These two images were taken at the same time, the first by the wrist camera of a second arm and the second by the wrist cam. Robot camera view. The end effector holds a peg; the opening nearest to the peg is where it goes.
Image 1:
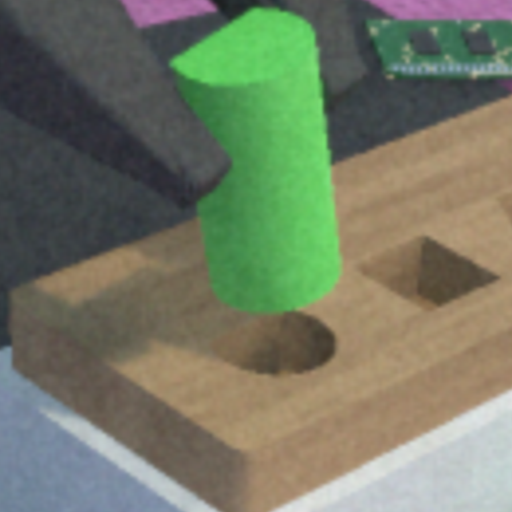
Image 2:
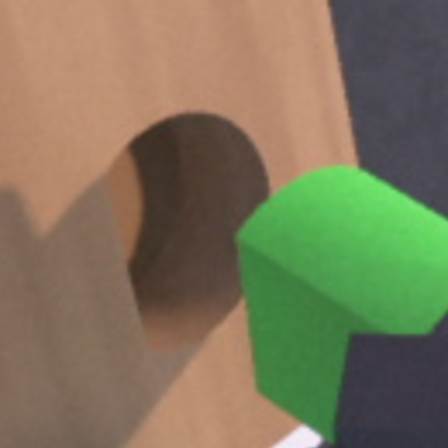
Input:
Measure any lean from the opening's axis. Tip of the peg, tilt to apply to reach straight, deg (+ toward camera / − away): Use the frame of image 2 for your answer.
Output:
-5.3°

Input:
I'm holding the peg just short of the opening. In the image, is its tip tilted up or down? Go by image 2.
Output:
Up

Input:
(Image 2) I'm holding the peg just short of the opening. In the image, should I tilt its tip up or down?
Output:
Down

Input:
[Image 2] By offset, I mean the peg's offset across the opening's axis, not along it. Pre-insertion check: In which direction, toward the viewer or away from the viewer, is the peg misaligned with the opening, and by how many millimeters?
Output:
Away from the viewer, 1.6 mm

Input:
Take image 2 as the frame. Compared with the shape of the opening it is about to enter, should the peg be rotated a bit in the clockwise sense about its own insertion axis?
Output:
Yes

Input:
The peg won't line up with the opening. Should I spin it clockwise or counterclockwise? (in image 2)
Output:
Spin it 2.8° clockwise.

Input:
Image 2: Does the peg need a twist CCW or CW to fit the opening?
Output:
It needs a 2.8° twist CW.
